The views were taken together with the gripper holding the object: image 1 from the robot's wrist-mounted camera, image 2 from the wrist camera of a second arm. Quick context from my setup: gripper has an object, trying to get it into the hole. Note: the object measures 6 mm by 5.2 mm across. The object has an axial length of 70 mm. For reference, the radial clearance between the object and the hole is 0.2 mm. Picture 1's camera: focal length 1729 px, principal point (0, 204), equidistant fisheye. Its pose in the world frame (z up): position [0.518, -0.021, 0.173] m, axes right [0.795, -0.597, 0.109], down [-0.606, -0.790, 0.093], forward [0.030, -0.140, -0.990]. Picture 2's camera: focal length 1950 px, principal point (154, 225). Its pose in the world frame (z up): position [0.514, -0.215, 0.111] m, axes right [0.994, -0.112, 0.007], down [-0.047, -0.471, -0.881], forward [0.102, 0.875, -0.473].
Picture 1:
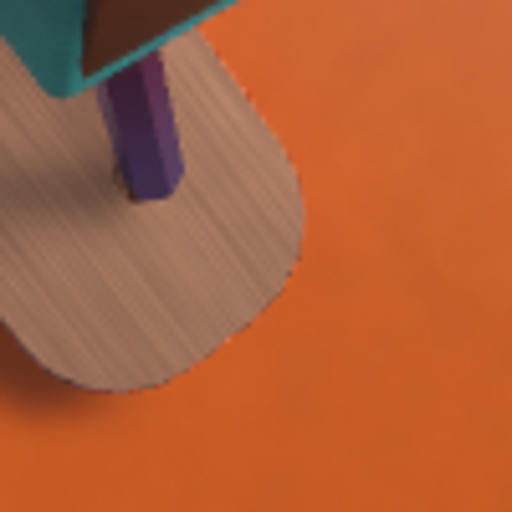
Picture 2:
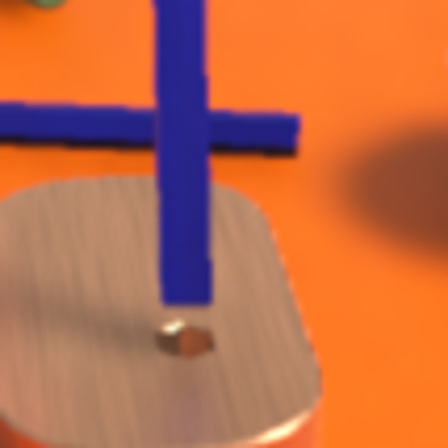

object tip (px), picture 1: (153, 174)
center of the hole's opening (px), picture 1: (145, 171)
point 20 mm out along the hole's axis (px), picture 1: (189, 189)
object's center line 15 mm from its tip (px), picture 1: (139, 119)
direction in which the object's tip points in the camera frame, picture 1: [0.16, 0.30, 0.94]
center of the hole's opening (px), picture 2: (185, 341)
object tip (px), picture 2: (185, 306)
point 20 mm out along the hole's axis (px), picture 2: (188, 162)
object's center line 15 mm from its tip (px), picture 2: (182, 155)
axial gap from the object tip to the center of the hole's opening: 4.0 mm
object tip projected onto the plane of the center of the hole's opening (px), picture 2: (185, 341)
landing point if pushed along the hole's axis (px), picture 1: (145, 171)
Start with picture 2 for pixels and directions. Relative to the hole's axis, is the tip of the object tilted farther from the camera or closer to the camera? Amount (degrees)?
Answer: 28° closer
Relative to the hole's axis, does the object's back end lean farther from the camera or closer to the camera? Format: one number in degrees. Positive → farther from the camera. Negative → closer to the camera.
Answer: 28
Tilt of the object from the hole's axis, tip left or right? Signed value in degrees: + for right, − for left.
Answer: 2
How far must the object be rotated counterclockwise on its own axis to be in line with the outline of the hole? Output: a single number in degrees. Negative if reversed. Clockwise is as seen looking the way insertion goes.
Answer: 3
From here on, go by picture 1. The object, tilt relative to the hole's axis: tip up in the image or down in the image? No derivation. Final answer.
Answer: down
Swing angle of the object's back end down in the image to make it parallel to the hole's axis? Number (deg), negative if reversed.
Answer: 23
